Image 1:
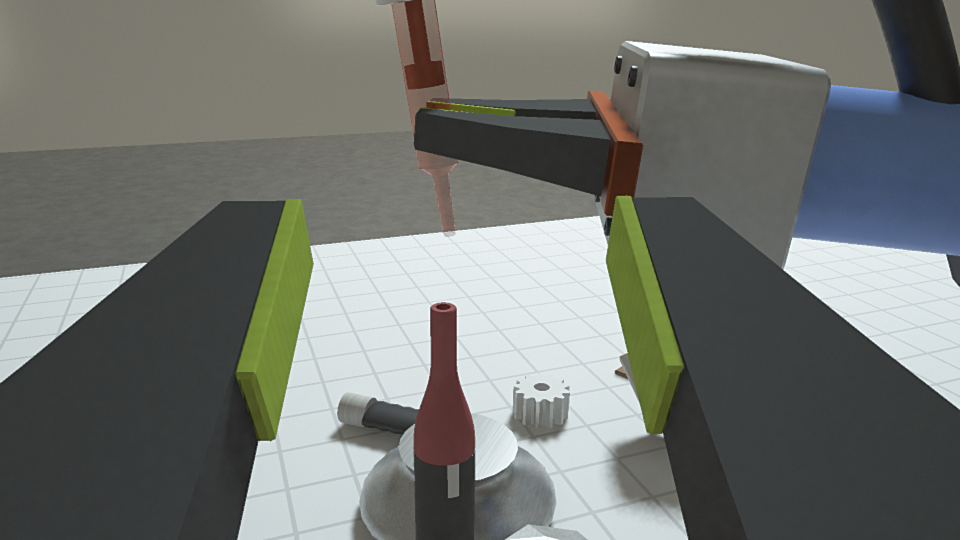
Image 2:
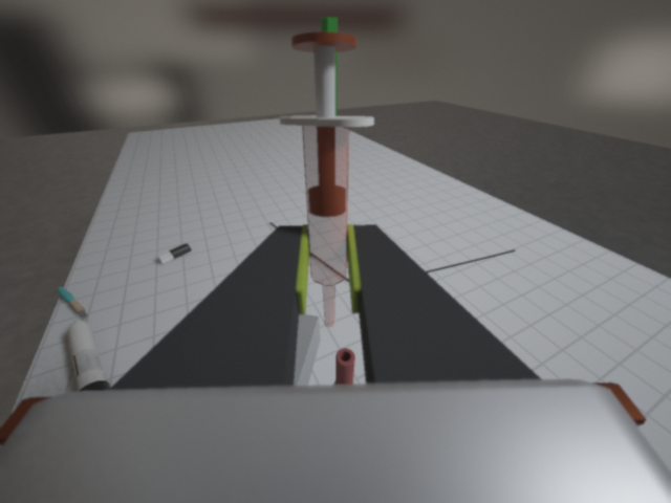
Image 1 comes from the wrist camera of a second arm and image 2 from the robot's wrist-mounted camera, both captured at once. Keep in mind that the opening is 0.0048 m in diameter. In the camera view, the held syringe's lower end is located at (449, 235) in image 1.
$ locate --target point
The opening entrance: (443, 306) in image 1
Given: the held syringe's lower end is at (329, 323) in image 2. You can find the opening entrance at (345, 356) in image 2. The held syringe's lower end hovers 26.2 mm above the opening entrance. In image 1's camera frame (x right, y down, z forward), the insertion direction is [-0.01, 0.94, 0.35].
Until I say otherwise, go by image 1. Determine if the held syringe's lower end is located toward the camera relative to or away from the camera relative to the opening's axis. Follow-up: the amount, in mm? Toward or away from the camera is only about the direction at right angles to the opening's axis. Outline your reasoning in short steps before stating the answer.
Image 1: bottom at (449, 235), opening at (443, 306)
Image 2: bottom at (329, 323), opening at (345, 356)
Let g be the gap along the axis, d the offset away from image 1's camera, and s the offset to the right in image 1
s ≈ 2.2 mm
In image 1 it looks 21.2 mm out along the axis: 0.92 g + 0.4 d = 21.2
In image 2 it looks -6.3 mm across the axis (right is positive): 0.97 d + 0.22 s = -6.3
Solving: g = 26.1 mm, d = -7.0 mm
=> Toward, 7.0 mm
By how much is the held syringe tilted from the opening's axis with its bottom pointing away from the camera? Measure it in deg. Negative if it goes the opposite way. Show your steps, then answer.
If it were straight, the held syringe would be seen about 72° from end-on
It's seen about 73° from end-on
Its top leans 73 - 72 = 1° away from the camera, so its bottom points toward the camera
=> -1
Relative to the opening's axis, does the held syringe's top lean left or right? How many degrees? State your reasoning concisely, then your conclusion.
Bottom at (449, 235)
50 mm back along its center line: (422, 60)
If it were straight, that would be at (448, 59)
The difference has a component of 26.5 px left
At about 3.69 px/mm, that's 26.5 / 3.69 = 7.2 mm
Its top leans asin(7.2 / 50) = 8° that way, so its bottom points right
=> Left, 8 degrees
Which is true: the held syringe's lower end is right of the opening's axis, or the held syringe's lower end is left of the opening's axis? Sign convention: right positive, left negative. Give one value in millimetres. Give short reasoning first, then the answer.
Bottom at (449, 235), opening at (443, 306)
Gap along the axis ≈ 26.2 mm
Pushed straight in, it lands at (450, 315)
Its miss has a component of 6.9 px right
Scale that way ≈ 3.2 px/mm
Offset = 6.9 / 3.2 = 2.2 mm
=> 2.2
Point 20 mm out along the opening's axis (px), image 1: (442, 247)
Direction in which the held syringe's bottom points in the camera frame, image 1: [0.13, 0.93, 0.34]
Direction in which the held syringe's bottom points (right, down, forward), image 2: [0.00, 0.87, 0.49]
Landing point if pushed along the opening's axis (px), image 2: (330, 363)
